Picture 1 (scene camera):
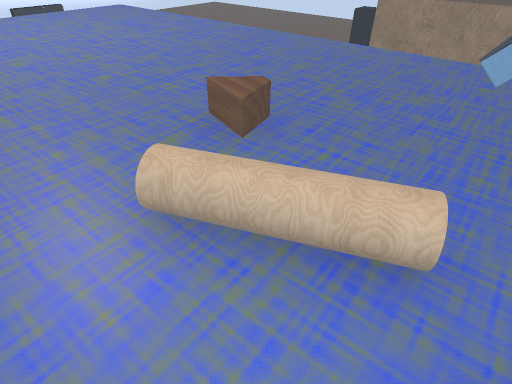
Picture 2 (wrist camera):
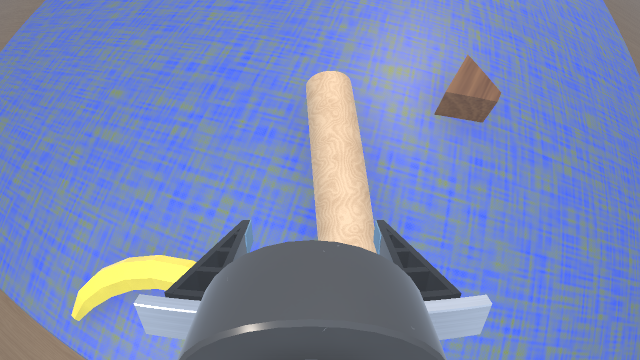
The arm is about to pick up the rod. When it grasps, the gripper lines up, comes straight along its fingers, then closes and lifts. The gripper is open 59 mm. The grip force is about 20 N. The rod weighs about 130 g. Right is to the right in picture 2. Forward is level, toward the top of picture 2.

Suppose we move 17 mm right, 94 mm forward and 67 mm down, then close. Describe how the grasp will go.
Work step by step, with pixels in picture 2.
Open fingertips: [298, 136] and [373, 137]
Their height above the table: 31 mm
Way in: clear.
The fingers overlap it by 20 mm from their tips.
Width at the pads: 38 mm
Once gripped, the pads press on it about 15° from head-on.
Weight: about 130 g
Center of mass: [338, 164]
The pads can hold that.
Answer: It's held firmly, and lifts cleanly.

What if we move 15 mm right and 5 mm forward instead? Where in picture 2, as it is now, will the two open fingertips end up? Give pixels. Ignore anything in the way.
[284, 222] and [403, 221]

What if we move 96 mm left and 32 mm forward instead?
[103, 171] and [190, 170]

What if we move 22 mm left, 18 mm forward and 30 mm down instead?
[226, 214] and [325, 215]

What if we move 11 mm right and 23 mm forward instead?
[276, 186] and [391, 187]
